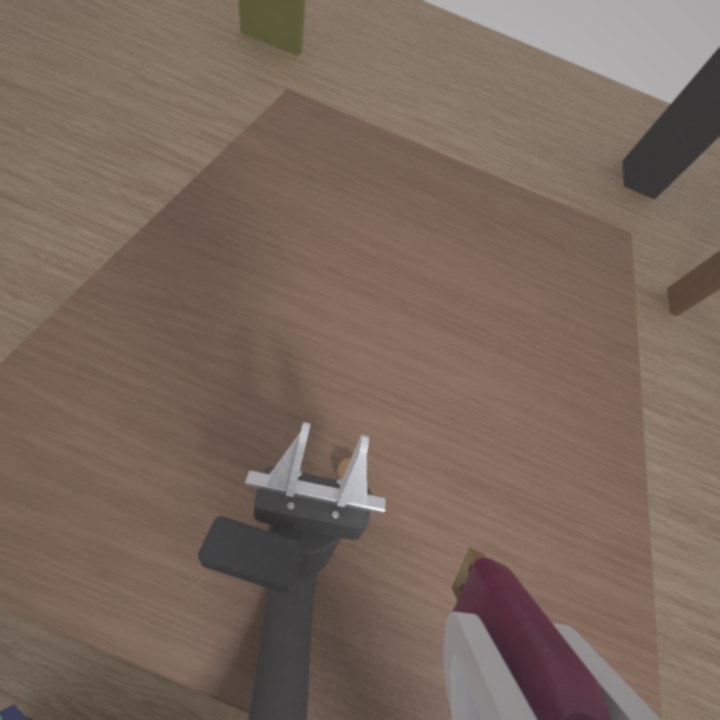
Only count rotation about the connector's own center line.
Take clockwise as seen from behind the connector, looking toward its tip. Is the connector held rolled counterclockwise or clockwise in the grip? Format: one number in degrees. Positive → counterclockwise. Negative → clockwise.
-18.2
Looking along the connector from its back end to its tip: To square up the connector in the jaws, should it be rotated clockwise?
No
